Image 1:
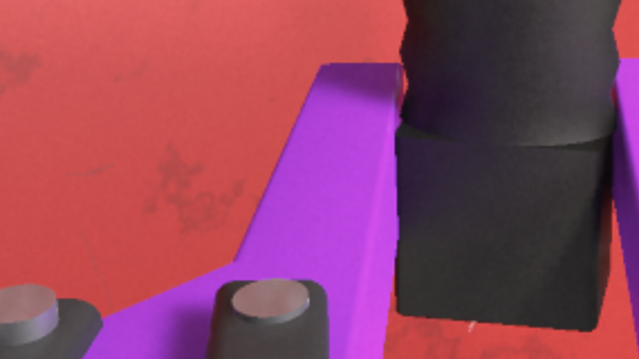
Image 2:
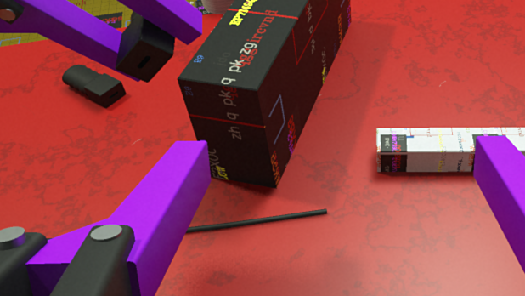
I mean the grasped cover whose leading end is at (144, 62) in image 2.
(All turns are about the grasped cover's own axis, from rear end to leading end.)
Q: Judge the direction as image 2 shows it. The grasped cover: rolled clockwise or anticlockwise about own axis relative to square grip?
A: Anticlockwise
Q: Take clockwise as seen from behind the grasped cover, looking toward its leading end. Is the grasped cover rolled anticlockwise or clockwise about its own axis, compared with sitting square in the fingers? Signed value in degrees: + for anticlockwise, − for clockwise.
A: -10.2
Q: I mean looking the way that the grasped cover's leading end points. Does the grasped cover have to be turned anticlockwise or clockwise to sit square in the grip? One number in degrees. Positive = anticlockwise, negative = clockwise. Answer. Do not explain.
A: 10.2
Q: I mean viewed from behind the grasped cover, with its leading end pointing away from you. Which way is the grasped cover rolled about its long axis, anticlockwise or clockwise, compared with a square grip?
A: Clockwise
